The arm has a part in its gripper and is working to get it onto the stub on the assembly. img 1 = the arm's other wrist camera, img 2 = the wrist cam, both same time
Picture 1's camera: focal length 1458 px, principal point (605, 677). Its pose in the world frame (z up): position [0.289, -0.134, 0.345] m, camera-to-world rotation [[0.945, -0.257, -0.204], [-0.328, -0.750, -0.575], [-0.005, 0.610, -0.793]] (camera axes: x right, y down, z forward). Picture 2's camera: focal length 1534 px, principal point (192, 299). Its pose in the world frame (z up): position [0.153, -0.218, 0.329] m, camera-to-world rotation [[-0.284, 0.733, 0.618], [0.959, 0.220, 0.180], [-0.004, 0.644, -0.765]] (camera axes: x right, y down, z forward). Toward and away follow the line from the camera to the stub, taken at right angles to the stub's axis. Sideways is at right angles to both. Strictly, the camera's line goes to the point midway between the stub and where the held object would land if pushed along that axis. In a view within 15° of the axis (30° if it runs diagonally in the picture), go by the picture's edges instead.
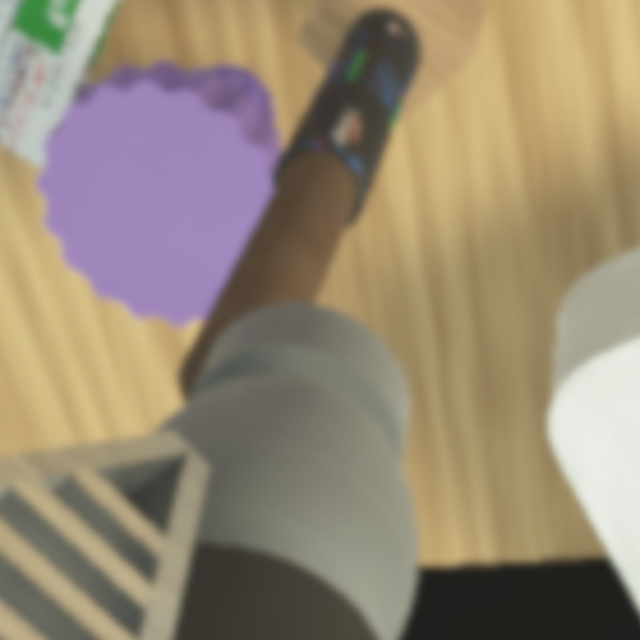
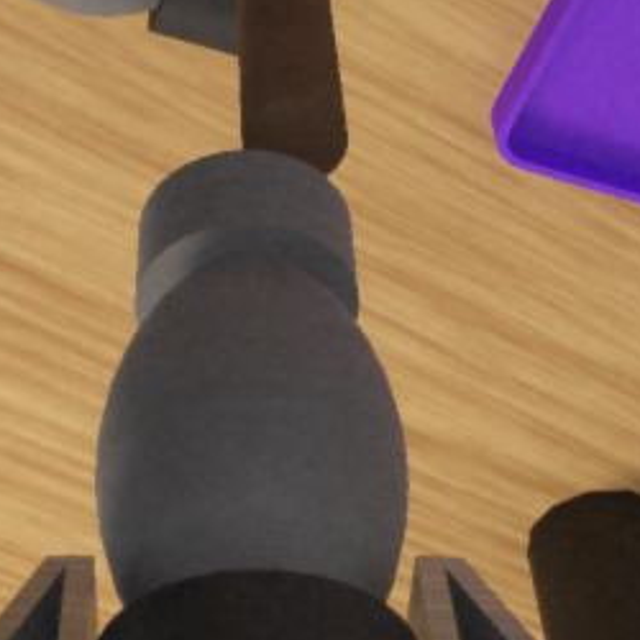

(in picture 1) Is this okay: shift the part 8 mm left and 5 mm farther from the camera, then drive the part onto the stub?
Not yet. Tilt the part's rear end 3.0 degrees farther from the camera, pivoting on its leading end. Then make that move, and push it straight on.
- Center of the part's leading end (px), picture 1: (307, 399)
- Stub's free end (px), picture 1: (227, 387)
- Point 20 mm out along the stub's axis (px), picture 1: (181, 487)
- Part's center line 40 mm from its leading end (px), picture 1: (245, 620)
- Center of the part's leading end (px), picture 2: (244, 231)
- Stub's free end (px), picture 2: (294, 142)
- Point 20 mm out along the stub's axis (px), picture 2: (305, 275)
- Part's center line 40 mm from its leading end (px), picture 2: (253, 572)
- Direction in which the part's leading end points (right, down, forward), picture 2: [0.01, -0.69, 0.72]
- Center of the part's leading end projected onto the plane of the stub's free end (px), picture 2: (244, 207)
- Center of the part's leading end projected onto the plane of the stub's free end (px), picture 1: (313, 381)

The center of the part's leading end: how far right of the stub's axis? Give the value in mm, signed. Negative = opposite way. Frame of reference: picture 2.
-5

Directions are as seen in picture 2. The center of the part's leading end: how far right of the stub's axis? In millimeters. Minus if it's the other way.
-5
